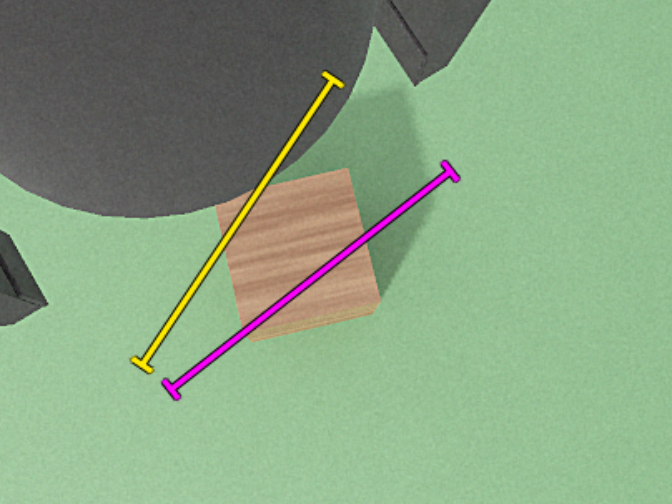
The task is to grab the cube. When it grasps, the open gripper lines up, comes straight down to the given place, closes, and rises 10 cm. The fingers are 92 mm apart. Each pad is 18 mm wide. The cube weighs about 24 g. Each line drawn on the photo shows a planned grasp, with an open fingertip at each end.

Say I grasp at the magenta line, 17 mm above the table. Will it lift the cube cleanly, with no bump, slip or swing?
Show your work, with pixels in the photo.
Open fingertips: (171, 389) and (450, 171)
Way in: clear.
The fingers overlap it by 17 mm from their tips.
Width at the pads: 41 mm
Once gripped, the pads press on it about 10° from head-on.
Weight: about 24 g
Center of mass: (297, 259), 7 mm horizontally from the middle of where it's gripped
The pads can hold that.
Answer: Yes.
